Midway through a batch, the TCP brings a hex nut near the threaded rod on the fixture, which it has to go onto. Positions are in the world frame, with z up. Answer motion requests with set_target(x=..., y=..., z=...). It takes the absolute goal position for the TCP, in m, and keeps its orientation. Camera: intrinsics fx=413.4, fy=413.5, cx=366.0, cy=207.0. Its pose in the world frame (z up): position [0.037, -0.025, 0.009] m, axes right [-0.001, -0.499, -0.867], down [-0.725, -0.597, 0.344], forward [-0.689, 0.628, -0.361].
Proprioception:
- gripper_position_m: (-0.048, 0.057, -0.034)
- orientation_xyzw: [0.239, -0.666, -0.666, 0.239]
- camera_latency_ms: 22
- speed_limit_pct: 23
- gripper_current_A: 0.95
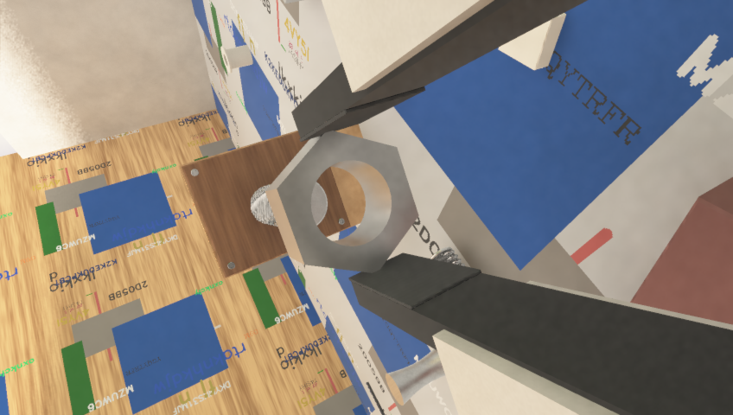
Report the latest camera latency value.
22 ms
